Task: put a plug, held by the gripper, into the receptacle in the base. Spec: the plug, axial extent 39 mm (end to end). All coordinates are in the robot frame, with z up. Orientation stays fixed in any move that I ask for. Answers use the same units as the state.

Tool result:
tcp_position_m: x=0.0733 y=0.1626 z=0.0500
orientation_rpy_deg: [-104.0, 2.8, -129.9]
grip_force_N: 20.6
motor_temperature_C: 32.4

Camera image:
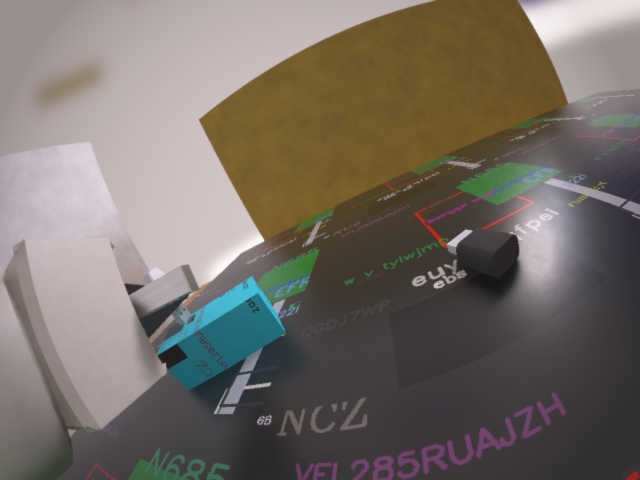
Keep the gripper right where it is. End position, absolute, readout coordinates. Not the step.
x=0.0733 y=0.1626 z=0.0500
